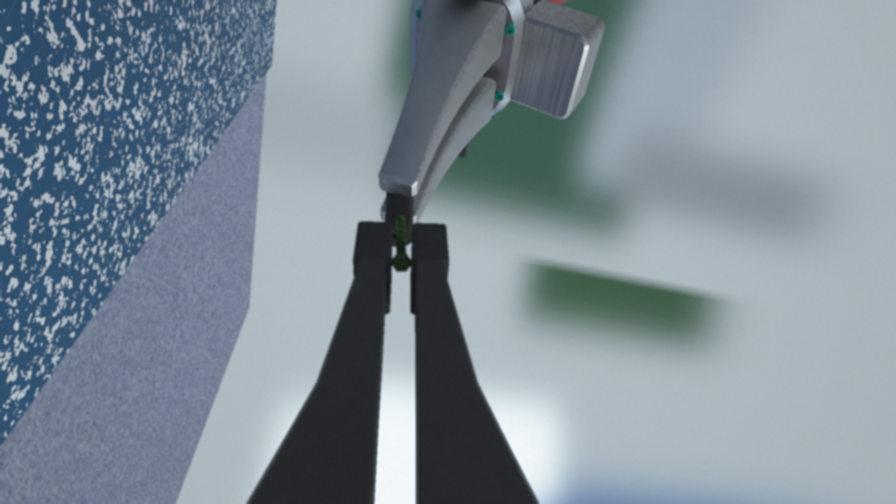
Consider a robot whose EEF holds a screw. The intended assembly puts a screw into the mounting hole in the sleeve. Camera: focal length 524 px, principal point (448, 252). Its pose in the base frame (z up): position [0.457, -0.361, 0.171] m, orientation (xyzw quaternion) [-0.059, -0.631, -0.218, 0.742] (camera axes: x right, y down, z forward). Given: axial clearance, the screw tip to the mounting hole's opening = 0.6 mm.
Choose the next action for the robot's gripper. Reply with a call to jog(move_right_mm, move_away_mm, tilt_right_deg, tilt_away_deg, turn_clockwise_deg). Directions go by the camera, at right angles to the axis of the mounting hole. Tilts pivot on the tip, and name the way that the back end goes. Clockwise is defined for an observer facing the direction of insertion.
jog(-0.4, 9.1, -2, 12, 0)
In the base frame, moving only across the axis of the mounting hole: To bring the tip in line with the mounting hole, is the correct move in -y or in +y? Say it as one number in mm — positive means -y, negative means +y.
-8.3
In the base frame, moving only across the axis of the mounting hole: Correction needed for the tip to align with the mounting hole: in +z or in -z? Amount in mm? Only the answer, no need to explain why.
1.3 mm +z
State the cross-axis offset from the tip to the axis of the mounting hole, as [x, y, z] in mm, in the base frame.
[-3.5, 8.3, 1.3]
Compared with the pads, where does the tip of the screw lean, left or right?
left
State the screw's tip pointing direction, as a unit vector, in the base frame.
[-0.98, -0.18, -0.03]
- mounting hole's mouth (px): (398, 237)
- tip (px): (400, 218)
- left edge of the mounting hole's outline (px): (392, 237)
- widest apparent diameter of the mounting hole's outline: 12 px
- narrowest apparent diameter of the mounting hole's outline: 8 px
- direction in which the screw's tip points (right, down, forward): [-0.09, -0.56, 0.83]
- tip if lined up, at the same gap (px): (398, 239)
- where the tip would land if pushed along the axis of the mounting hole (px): (400, 217)
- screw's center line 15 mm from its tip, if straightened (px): (399, 253)
